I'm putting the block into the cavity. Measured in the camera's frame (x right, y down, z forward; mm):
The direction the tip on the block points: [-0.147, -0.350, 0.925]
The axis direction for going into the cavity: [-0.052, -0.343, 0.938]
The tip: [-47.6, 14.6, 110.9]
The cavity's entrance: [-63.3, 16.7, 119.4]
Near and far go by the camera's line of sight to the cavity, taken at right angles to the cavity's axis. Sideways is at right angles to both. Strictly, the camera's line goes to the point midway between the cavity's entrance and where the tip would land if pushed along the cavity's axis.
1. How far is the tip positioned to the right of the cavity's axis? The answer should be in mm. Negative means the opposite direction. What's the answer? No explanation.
8
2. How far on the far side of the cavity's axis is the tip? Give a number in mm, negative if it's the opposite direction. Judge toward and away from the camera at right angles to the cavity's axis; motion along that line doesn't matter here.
-14
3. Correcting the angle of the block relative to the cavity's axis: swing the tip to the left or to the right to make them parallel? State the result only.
right
